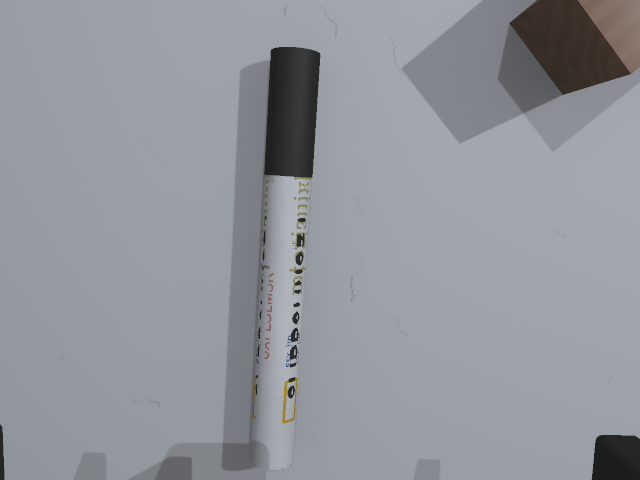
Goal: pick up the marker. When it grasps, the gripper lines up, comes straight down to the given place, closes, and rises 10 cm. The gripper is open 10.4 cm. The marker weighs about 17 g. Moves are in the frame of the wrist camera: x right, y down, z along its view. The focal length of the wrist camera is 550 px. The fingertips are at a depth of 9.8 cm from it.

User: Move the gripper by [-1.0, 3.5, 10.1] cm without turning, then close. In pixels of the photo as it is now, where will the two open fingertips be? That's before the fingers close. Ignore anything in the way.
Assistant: [138, 447] and [425, 453]

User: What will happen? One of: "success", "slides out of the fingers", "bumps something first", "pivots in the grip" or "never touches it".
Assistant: success
